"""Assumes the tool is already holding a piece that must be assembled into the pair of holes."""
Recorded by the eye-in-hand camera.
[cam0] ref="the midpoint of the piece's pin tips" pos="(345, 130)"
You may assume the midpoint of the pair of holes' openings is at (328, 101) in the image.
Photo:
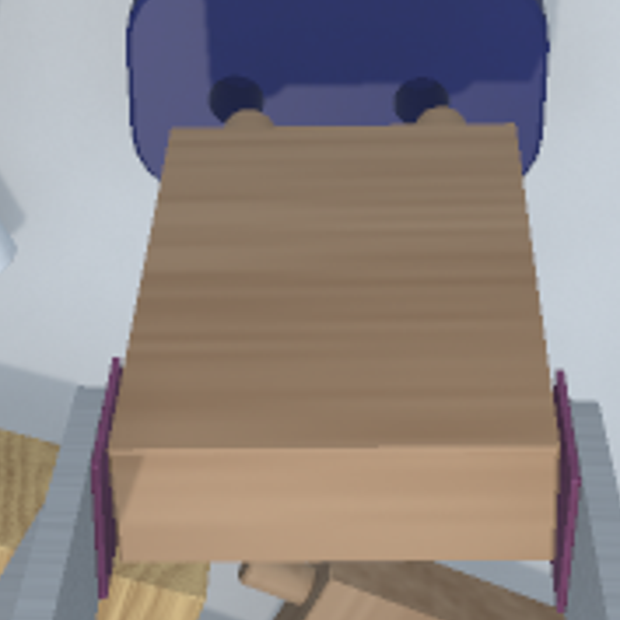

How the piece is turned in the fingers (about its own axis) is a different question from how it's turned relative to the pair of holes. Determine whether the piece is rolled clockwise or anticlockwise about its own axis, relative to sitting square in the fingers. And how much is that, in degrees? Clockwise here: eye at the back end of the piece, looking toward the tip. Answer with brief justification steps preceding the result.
Across its tip, its midline runs from (224, 131) to (466, 128)
Square in the fingers, that would run from (224, 126) to (466, 133)
So it's rolled about 3° anticlockwise
So: 3 degrees anticlockwise

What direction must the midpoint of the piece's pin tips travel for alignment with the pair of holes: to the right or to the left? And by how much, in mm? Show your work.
Tip at (345, 130), pair of holes at (328, 101)
Gap along the axis ≈ 8.5 mm
Pushed straight in, it lands at (345, 101)
Its miss has a component of 17.1 px to the right
Scale that way ≈ 7.21 px/mm
Offset = 17.1 / 7.21 = 2.4 mm
So: 2.4 mm left
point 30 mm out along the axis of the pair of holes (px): (323, 211)
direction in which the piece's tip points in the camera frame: [0.03, -0.53, 0.85]
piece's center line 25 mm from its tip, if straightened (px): (342, 225)
